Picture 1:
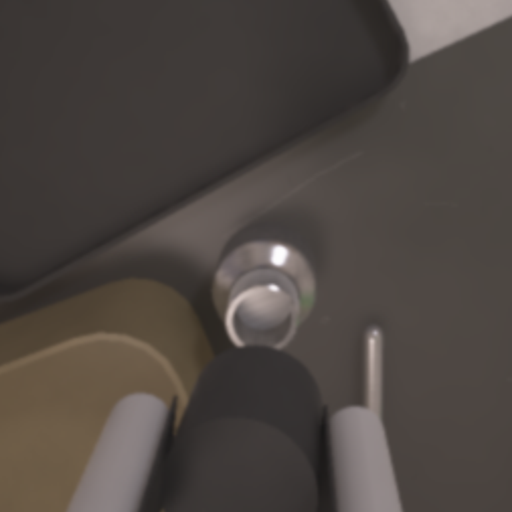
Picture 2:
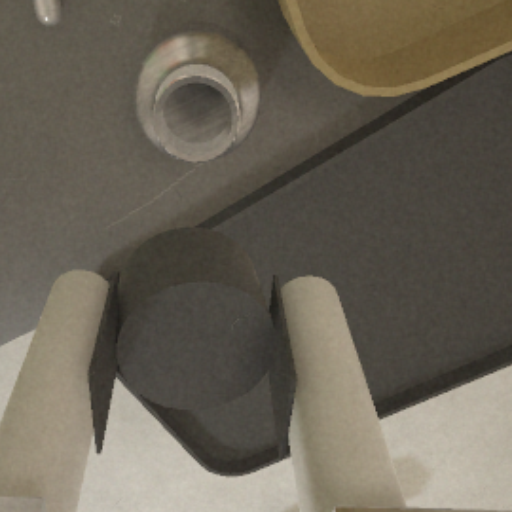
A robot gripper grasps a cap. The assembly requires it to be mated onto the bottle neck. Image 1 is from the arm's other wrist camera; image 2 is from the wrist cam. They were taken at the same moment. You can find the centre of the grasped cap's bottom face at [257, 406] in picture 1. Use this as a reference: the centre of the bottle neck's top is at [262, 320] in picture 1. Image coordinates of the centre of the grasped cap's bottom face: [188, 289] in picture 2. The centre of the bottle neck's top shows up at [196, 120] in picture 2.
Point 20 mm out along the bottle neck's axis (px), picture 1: [258, 356]
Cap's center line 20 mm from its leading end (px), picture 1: [240, 480]
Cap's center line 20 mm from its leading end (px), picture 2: [195, 342]
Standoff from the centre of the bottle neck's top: 6.51 cm
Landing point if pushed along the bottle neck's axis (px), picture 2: [193, 179]
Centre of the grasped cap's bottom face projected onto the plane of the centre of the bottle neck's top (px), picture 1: [268, 271]

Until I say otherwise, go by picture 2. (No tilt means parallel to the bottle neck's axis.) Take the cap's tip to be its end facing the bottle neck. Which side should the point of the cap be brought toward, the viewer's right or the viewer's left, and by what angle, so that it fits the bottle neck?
The viewer's right, 6°

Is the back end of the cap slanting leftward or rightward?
It slants rightward.

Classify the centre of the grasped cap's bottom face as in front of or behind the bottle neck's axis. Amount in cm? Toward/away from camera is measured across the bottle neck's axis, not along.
Behind, 1.84 cm
